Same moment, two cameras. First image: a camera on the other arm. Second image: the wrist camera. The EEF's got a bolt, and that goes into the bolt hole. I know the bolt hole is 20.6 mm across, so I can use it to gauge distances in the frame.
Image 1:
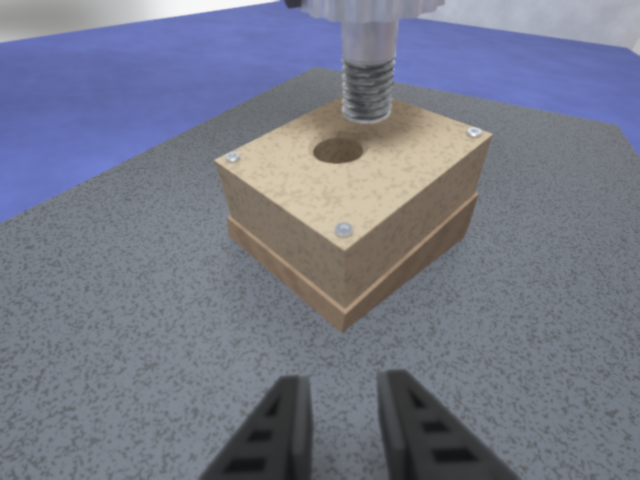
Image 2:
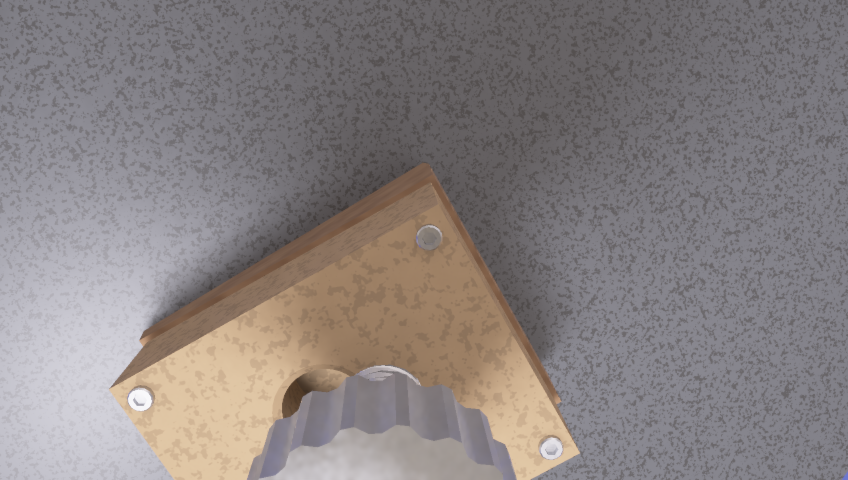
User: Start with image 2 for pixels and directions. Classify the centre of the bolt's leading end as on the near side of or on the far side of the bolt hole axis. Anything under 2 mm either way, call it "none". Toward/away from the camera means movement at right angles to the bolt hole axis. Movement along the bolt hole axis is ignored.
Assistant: near side

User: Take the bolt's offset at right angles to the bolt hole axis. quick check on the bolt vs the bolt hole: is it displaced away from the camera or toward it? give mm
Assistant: toward the camera, 7.6 mm
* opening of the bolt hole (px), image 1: [337, 146]
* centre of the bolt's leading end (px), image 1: [366, 113]
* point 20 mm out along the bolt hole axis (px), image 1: [336, 99]
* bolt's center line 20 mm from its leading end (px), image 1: [368, 62]
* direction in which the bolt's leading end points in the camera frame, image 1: [0.06, 0.71, 0.71]
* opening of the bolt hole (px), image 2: [324, 412]
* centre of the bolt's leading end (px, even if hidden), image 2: [383, 403]
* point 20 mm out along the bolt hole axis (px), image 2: [317, 453]
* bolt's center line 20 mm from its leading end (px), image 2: [383, 445]
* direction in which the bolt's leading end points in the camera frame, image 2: [-0.06, -0.24, 0.97]
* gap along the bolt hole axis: 0.0090 m
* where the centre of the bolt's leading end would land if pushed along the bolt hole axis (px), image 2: [383, 387]
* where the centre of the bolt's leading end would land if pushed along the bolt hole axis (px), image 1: [365, 133]
